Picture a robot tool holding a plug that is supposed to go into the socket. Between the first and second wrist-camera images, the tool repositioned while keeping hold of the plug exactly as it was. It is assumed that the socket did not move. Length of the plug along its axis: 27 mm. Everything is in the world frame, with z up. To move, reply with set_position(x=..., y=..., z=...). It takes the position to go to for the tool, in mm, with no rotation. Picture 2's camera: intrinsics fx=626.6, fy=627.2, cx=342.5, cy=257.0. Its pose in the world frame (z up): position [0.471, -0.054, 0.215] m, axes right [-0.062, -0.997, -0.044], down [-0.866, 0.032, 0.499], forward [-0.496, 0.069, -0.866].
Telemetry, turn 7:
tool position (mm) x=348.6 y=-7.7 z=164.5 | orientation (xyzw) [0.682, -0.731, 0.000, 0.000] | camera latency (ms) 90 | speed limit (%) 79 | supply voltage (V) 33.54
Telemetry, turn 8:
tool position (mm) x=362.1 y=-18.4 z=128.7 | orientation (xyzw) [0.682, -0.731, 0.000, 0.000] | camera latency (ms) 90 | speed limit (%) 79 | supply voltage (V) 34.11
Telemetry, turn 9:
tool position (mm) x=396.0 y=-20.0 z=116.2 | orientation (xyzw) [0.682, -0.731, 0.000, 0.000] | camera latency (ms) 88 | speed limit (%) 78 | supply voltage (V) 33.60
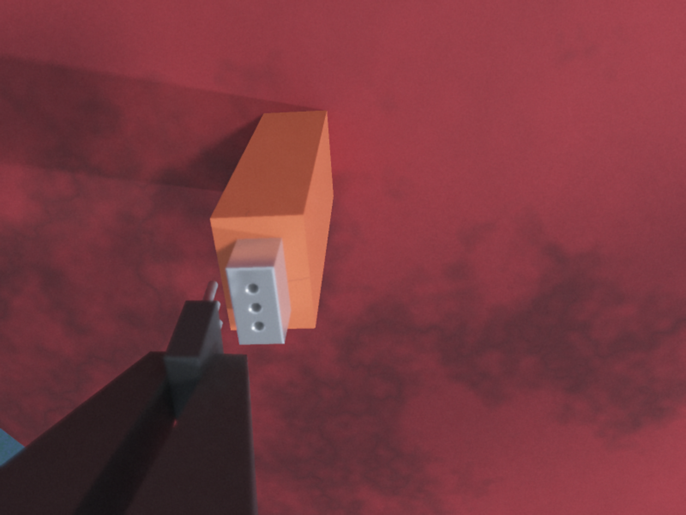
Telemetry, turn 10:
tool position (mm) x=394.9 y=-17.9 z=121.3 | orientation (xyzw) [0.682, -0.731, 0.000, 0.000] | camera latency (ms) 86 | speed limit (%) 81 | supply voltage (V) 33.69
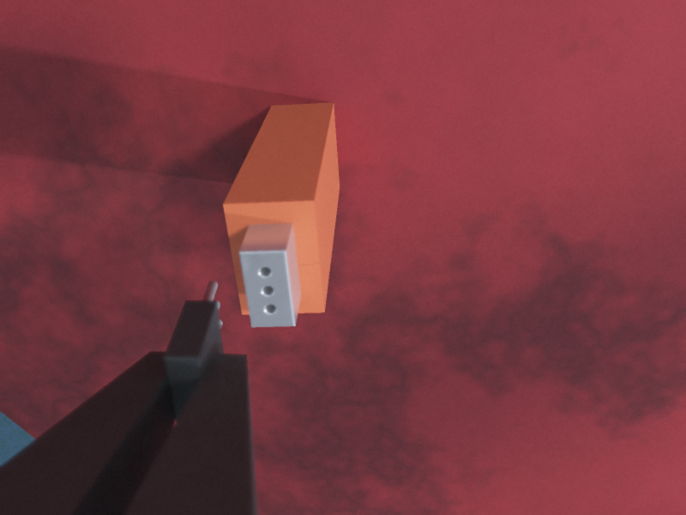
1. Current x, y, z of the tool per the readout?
x=394.9 y=-17.9 z=121.3

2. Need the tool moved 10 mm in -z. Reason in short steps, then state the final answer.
Now at x=394.9 y=-17.9 z=121.3
Move by x=0.0 y=0.0 z=-10.0
x: 394.9 + 0.0 = 394.9
y: -17.9 + 0.0 = -17.9
z: 121.3 - 10.0 = 111.3
So: set_position(x=394.9, y=-17.9, z=111.3)

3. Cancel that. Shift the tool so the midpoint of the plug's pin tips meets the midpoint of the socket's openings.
set_position(x=391.1, y=-27.2, z=110.9)
